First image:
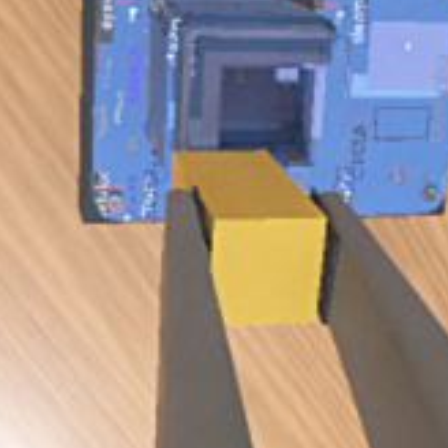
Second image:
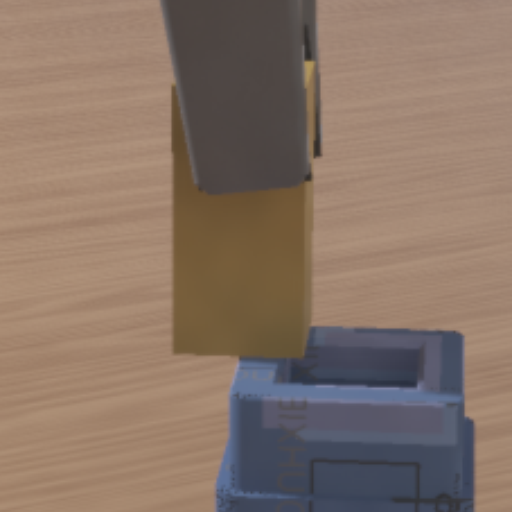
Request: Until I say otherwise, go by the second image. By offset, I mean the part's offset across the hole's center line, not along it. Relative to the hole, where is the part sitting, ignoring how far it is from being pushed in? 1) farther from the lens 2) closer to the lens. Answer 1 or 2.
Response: 1
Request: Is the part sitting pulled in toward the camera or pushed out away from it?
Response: Pushed out away from the camera, 11.3 mm.
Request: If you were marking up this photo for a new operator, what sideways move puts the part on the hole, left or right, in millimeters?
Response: Right, 16.8 mm
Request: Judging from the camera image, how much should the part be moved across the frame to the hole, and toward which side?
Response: 16.8 mm toward the right
